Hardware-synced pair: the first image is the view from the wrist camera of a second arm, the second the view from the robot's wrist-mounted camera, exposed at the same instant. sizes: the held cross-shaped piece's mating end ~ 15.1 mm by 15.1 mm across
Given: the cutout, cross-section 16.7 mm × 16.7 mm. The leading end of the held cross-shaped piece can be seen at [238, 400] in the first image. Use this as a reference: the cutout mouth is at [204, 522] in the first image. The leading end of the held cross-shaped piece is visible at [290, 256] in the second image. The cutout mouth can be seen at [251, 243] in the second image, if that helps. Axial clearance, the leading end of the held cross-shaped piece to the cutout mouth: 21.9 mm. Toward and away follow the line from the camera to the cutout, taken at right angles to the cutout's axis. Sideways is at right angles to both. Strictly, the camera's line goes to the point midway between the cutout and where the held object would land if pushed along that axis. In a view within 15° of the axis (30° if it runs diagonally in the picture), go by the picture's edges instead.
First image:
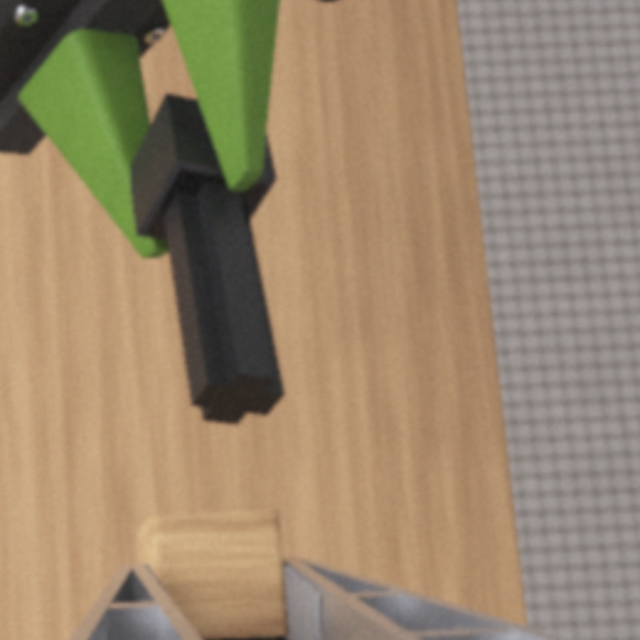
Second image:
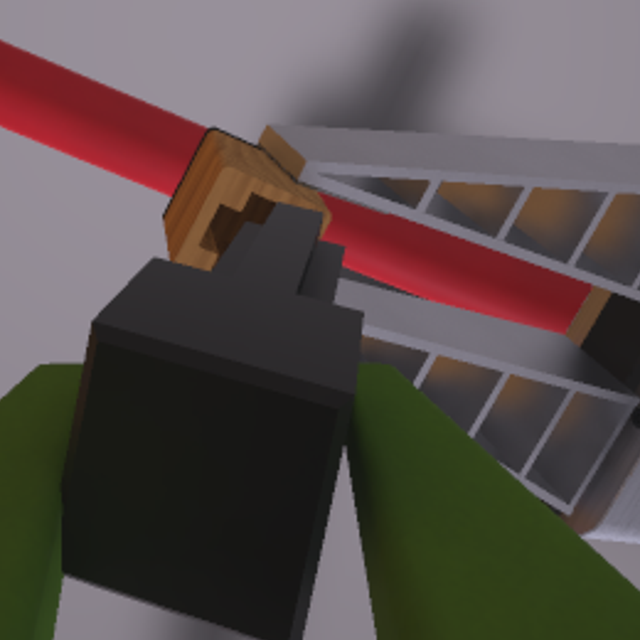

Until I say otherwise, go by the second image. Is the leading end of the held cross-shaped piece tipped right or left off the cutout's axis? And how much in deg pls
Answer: Right, 13 deg
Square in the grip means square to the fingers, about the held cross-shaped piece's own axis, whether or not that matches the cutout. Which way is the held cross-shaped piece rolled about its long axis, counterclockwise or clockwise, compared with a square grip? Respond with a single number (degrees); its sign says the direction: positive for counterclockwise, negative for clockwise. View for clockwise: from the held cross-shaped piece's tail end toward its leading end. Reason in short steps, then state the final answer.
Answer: Across its leading end, its midline runs from [241, 243] to [341, 269]
Square in the fingers, that would run from [240, 253] to [342, 259]
So it's rolled about 11° clockwise
So: -11
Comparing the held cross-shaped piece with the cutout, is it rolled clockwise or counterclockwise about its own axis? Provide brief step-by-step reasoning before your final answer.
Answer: Across its leading end, its midline runs from [241, 243] to [341, 269]
Matched to the cutout, that would run from [246, 230] to [336, 282]
So it's rolled about 16° counterclockwise
So: Counterclockwise
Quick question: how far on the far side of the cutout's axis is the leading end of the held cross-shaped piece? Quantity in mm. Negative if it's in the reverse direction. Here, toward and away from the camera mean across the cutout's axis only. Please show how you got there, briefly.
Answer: The second image: leading end at [290, 256], cutout at [251, 243]
The first image: leading end at [238, 400], cutout at [204, 522]
Let g be the gap along the axis, d the offset away from the second image's camera, and s the offset to the right in the second image
s ≈ 5.0 mm
In the second image it looks 3.8 mm out along the axis: 0.44 g + 0.9 d - 0.03 s = 3.8
In the first image it looks 21.4 mm out along the axis: 0.99 g + 0.11 d + 0.07 s = 21.4
Solving: g = 22.0 mm, d = -6.4 mm
So: -6.4
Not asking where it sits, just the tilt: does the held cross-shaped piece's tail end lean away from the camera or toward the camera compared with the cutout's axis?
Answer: Toward
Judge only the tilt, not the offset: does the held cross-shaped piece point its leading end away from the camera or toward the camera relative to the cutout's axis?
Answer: Away
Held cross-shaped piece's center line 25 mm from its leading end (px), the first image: [219, 292]
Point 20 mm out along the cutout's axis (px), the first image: [196, 410]
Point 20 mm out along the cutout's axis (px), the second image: [272, 299]
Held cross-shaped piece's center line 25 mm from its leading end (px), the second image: [266, 312]
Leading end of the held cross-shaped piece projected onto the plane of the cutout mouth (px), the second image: [265, 200]
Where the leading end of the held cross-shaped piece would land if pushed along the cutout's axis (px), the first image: [247, 521]
